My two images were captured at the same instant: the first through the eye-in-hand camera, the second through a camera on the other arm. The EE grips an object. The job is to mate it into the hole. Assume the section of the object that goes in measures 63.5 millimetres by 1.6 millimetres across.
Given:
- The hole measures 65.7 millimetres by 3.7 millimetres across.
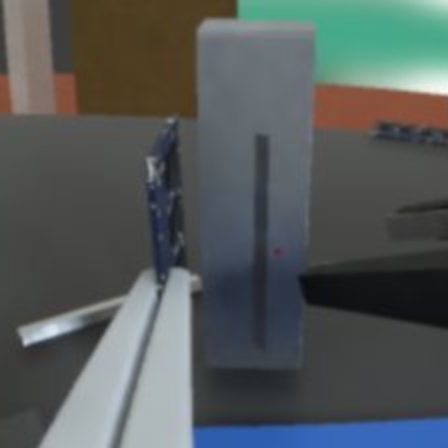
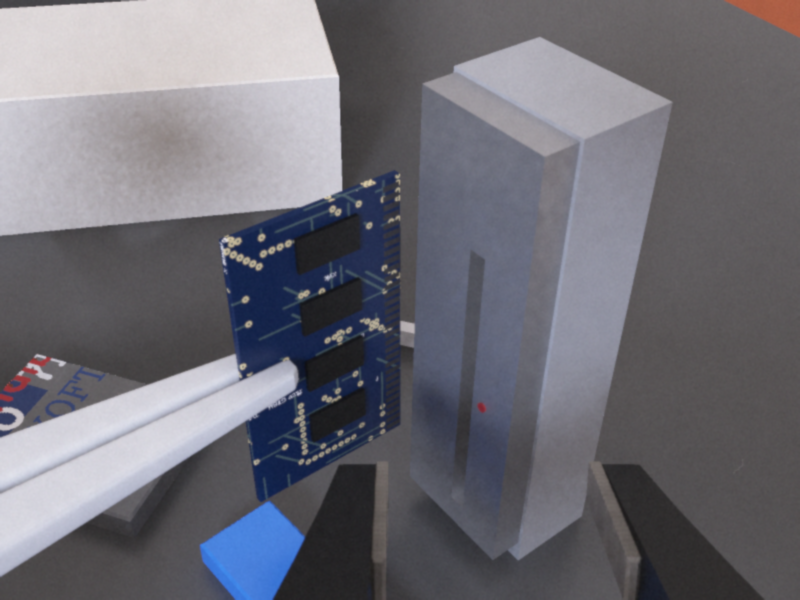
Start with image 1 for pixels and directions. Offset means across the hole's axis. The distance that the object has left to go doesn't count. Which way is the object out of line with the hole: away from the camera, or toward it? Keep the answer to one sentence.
It is out of line toward the camera.
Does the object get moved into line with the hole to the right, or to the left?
right
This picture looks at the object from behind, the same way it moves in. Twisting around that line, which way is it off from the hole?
Counterclockwise.
